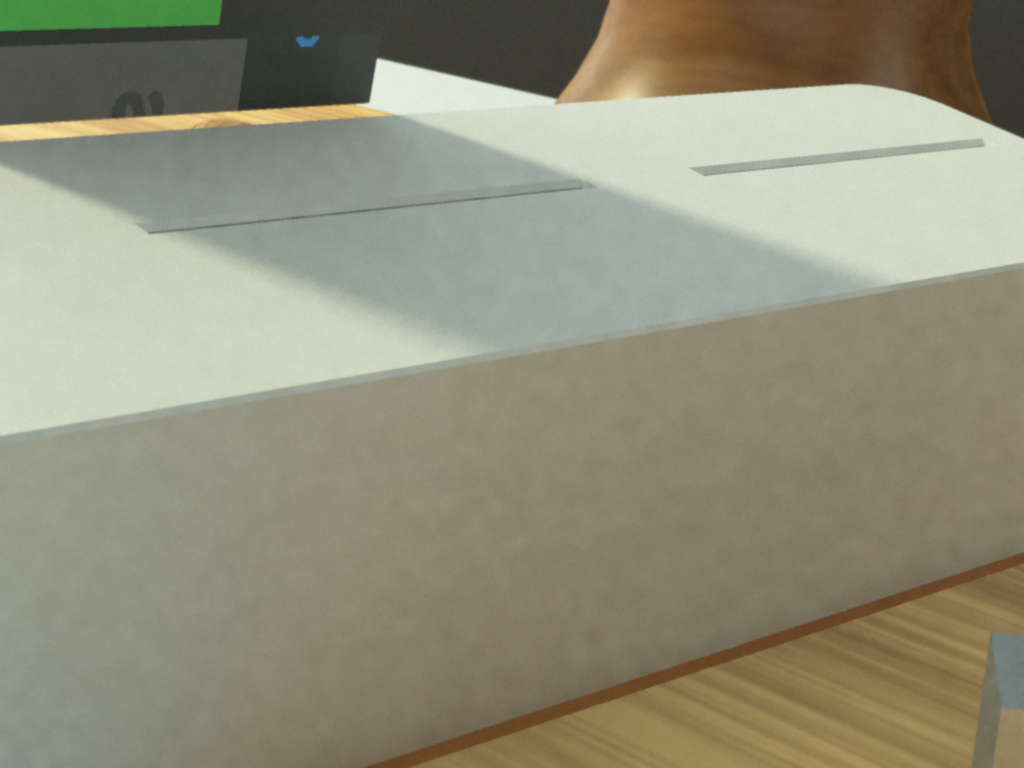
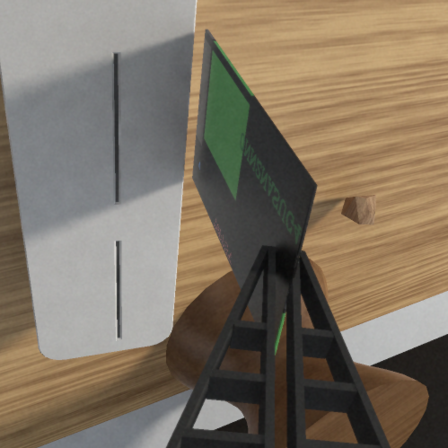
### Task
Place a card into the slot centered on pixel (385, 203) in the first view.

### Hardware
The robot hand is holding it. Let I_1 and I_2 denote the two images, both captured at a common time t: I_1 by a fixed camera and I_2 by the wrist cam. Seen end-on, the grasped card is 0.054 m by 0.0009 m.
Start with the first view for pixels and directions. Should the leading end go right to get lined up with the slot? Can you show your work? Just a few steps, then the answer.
Leading end at (161, 115), slot at (385, 203)
Gap along the axis ≈ 0.1 mm
Pushed straight in, it lands at (160, 116)
Its miss has a component of 235.0 px left
Scale that way ≈ 10.01 px/mm
Offset = 235.0 / 10.01 = 23.5 mm
=> yes

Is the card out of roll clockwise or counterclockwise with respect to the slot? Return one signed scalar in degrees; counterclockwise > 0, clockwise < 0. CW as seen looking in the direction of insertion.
0

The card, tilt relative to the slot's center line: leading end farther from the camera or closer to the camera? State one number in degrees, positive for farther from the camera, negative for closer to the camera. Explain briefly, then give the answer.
If it were straight, the card would be seen about 72° from end-on
It's seen about 72° from end-on
Its back end leans 72 - 72 = 0°
=> 0

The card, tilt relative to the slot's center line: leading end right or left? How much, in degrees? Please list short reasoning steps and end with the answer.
Leading end at (161, 115)
10 mm back along its center line: (173, 21)
If it were straight, that would be at (173, 21)
The difference has a component of 0.0 px right
At about 10.01 px/mm, that's 0.0 / 10.01 = 0.0 mm
Its back end leans asin(0.0 / 10) = 0° that way
=> 0 degrees

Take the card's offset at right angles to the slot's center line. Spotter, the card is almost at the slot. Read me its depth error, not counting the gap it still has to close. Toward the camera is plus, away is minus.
-15.8 mm

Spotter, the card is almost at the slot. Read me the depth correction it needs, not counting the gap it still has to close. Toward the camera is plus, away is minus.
+15.8 mm
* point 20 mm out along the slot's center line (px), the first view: (420, 6)
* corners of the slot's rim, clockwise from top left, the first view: (154, 224), (573, 181), (581, 186), (162, 229)
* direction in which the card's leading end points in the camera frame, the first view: [-0.19, 0.90, 0.40]
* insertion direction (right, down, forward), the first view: [-0.19, 0.90, 0.40]
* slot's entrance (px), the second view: (116, 135)
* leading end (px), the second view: (199, 109)
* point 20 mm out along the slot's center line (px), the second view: (126, 168)
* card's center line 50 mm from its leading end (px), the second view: (244, 194)
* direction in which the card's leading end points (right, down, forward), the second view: [-0.35, -0.63, 0.70]
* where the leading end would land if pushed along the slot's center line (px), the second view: (199, 109)
